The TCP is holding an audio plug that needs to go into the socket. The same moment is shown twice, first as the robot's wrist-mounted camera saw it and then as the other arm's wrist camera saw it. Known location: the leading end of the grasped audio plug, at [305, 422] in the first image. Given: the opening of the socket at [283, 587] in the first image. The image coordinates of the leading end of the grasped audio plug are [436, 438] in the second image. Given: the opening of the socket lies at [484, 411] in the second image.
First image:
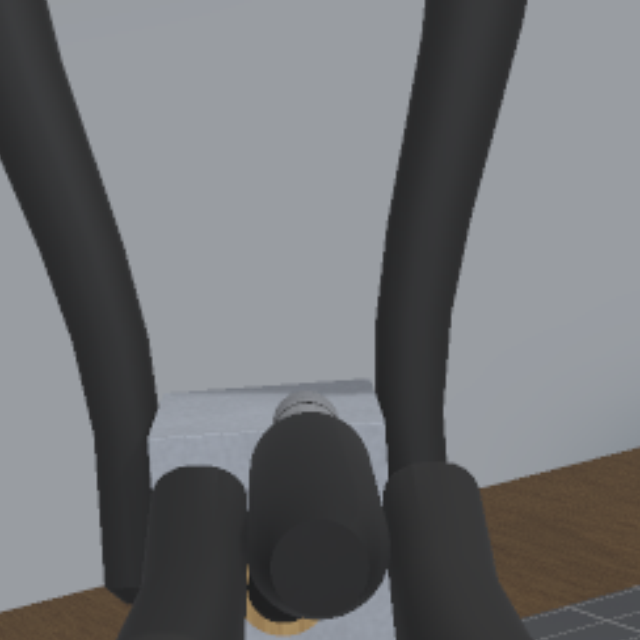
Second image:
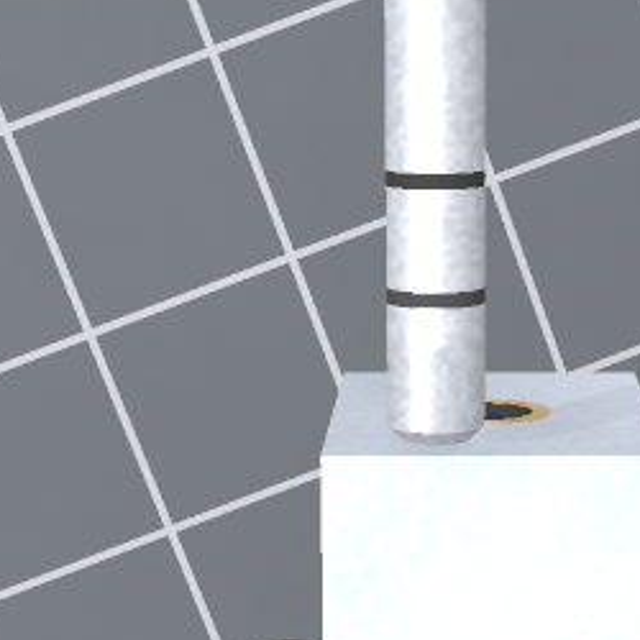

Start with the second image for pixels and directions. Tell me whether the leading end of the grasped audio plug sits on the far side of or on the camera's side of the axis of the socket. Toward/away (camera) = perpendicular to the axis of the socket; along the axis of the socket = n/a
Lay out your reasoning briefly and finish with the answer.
Tip at [436, 438], socket at [484, 411]
Gap along the axis ≈ 1.3 mm
Pushed straight in, it lands at [436, 457]
Its miss has a component of 46.3 px towards the camera
Scale that way ≈ 2.85 px/mm
Offset = 46.3 / 2.85 = 16.2 mm
Final answer: camera's side
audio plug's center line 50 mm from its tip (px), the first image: [314, 514]
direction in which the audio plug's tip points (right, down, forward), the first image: [0.00, -0.10, 1.00]
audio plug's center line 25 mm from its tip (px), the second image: [435, 49]
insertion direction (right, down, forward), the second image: [0.00, 0.97, 0.23]
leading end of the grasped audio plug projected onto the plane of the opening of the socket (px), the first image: [305, 420]

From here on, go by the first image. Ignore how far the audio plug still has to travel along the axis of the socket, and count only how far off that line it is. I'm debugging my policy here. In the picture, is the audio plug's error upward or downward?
Upward

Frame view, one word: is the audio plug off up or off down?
up
